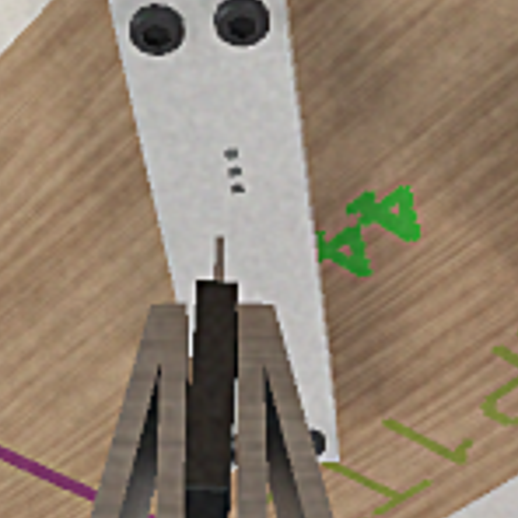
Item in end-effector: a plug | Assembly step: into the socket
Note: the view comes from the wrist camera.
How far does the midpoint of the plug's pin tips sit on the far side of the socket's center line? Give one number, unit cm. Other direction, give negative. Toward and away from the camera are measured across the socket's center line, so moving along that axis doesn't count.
-0.65
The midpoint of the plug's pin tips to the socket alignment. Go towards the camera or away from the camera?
Away
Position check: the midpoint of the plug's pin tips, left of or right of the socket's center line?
Left
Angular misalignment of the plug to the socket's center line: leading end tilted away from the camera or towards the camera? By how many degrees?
1° away
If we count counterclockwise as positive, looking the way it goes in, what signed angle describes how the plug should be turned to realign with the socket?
8°
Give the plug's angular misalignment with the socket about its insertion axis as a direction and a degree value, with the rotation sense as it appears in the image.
clockwise 8 deg
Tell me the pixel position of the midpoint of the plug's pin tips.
(220, 258)
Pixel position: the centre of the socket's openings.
(235, 172)
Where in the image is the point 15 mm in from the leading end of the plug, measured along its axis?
(213, 385)
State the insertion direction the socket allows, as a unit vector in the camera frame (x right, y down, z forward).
[0.00, -0.67, 0.75]
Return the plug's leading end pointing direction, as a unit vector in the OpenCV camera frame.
[0.04, -0.65, 0.76]
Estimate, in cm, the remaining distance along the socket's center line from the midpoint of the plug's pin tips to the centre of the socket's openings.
1.84 cm
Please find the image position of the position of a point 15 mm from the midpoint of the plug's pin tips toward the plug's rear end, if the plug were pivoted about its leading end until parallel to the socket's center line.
(220, 387)
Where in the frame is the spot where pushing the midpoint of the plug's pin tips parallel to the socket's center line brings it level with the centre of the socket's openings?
(219, 125)
